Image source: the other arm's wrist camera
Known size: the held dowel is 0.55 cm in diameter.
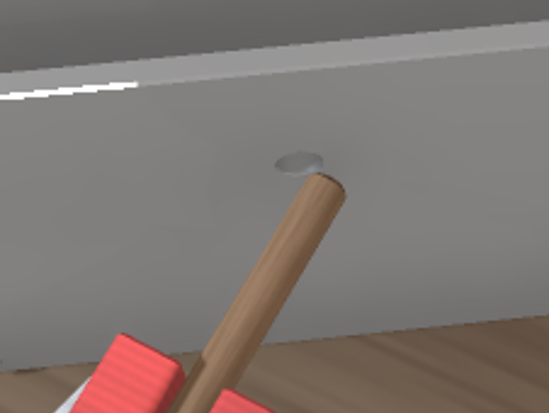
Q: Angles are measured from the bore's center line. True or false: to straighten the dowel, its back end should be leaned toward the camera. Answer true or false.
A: true
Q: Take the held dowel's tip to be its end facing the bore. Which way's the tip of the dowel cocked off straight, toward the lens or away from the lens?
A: Toward
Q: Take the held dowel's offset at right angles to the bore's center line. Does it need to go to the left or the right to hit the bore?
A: left
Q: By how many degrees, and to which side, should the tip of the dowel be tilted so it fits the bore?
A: 34° to the left
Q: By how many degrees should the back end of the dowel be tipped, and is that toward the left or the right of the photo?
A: 34°, toward the right.
